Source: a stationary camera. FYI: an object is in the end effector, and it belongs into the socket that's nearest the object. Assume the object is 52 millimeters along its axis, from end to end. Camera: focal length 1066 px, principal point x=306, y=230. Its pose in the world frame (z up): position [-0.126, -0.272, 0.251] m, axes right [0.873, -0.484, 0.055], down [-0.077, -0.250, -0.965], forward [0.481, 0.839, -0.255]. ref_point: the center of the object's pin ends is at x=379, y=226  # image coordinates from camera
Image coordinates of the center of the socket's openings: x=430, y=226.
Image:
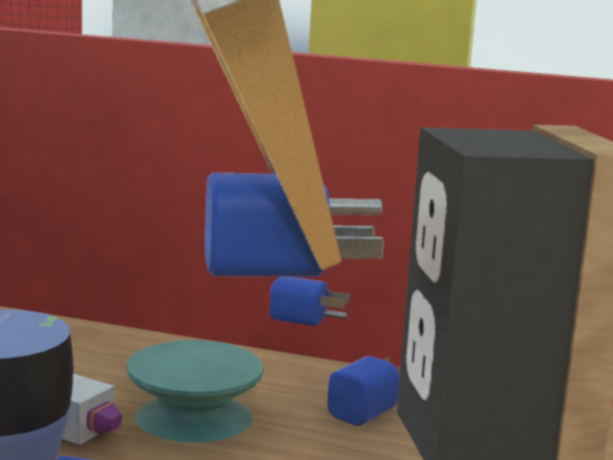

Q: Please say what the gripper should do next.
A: Shift the object 7.9 mm to the far side. Then guide it straight in.
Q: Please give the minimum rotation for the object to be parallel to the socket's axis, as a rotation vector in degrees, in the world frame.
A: [0, 0, 0]
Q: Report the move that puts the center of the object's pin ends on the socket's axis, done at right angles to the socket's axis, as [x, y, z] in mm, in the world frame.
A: [2.6, 7.2, -2.0]
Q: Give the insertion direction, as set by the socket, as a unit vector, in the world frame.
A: [0.94, -0.34, 0.00]
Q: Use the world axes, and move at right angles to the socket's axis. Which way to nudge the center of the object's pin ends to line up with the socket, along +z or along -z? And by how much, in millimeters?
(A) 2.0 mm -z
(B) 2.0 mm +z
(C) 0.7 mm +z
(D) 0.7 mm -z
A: A
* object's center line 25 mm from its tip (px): x=298, y=224
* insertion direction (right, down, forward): [0.99, 0.01, 0.16]
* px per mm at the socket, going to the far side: 0.9
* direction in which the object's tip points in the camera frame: [0.99, 0.01, 0.16]
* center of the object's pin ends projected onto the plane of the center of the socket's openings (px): x=437, y=226
